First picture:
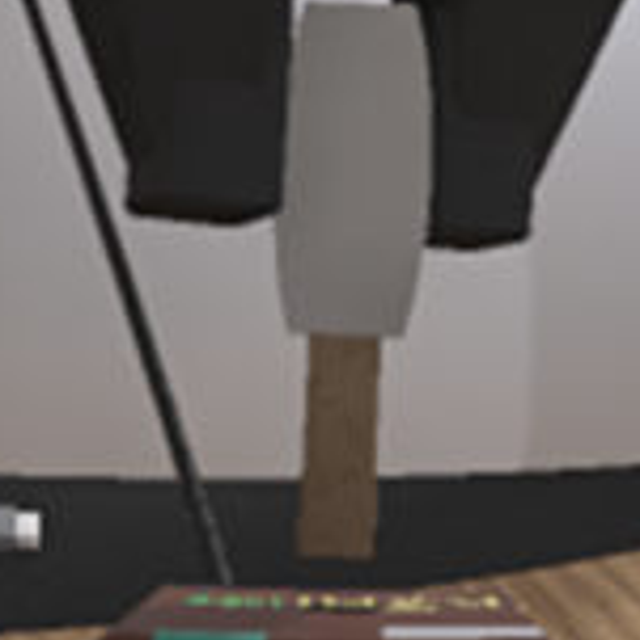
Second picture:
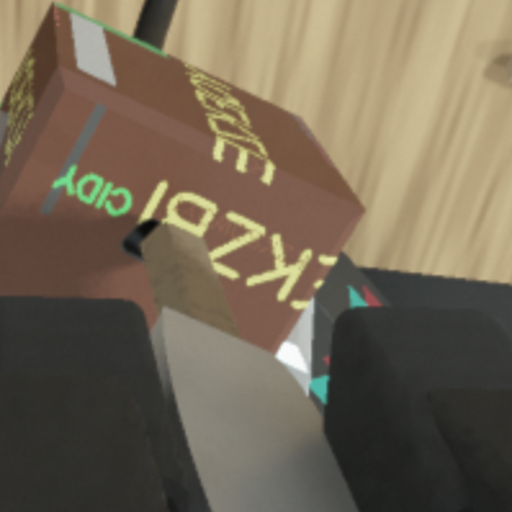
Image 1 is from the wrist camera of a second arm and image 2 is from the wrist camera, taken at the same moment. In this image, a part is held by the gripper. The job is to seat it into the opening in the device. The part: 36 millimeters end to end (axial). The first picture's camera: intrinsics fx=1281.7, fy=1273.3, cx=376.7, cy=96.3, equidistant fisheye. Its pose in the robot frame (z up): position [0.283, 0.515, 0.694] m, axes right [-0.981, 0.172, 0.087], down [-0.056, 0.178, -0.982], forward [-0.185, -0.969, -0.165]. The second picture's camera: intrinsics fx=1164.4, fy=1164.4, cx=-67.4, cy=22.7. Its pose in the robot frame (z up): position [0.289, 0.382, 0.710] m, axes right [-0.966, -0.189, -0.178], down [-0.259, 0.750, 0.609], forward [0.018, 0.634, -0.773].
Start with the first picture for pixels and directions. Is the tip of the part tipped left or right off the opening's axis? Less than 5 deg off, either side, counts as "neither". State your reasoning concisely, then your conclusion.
Tip at (335, 554)
30 mm back along its center line: (356, 98)
If it were straight, that would be at (340, 99)
The difference has a component of 15.0 px right
At about 15.04 px/mm, that's 15.0 / 15.04 = 1.0 mm
Its back end leans asin(1.0 / 30) = 2° that way, so its tip points left
Answer: neither
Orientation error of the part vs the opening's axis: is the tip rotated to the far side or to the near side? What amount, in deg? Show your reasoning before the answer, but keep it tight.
If it were straight, the part would be seen about 84° from end-on
It's seen about 83° from end-on
Its back end leans 84 - 83 = 1° to the near side, so its tip points to the far side
Answer: 1 deg to the far side
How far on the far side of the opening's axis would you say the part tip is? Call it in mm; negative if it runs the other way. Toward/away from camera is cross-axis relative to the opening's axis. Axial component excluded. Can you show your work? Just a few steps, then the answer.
The first picture: tip at (335, 554), opening at (336, 607)
The second picture: tip at (175, 243), opening at (160, 246)
Let g be the gap along the axis, d the offset away from the first picture's camera, and s the offset to the right in the first picture
s ≈ -0.1 mm
In the first picture it looks 3.5 mm out along the axis: 0.99 g + 0.14 d = 3.5
In the second picture it looks 0.0 mm out along the axis: 0.43 g - 0.7 d + 0.57 s = 0.0
Solving: g = 3.3 mm, d = 1.9 mm
Answer: 1.9
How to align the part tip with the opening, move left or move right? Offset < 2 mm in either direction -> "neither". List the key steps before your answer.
Tip at (335, 554), opening at (336, 607)
Gap along the axis ≈ 3.2 mm
Pushed straight in, it lands at (335, 603)
Its miss has a component of 1.6 px left
Scale that way ≈ 15.95 px/mm
Offset = 1.6 / 15.95 = 0.1 mm
Answer: neither
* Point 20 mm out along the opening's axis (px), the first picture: (339, 293)
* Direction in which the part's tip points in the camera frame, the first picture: [-0.04, 0.97, -0.24]
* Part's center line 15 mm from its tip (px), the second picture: (212, 355)
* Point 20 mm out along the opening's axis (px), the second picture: (197, 391)
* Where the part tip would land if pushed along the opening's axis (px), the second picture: (170, 224)
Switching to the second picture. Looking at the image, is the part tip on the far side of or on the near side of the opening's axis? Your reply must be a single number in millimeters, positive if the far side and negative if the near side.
-1.5
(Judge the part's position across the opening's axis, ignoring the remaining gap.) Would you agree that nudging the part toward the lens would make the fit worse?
Yes
